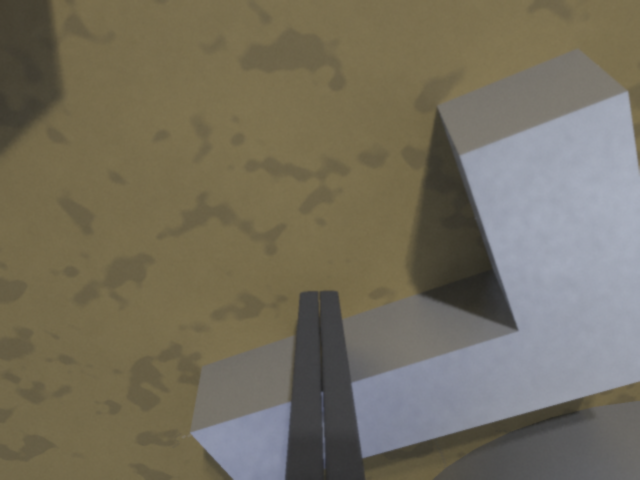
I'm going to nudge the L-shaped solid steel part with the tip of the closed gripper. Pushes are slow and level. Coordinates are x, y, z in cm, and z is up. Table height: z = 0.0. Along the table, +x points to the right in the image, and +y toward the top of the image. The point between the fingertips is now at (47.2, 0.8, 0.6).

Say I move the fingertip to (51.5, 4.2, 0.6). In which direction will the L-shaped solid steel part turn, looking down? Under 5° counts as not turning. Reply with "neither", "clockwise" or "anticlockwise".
clockwise

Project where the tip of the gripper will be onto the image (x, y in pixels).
(587, 153)

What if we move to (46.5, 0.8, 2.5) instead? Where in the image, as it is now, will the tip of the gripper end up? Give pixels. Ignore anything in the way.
(278, 393)

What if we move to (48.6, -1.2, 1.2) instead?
(389, 402)

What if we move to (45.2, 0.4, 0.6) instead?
(218, 327)

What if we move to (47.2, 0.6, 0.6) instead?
(319, 317)
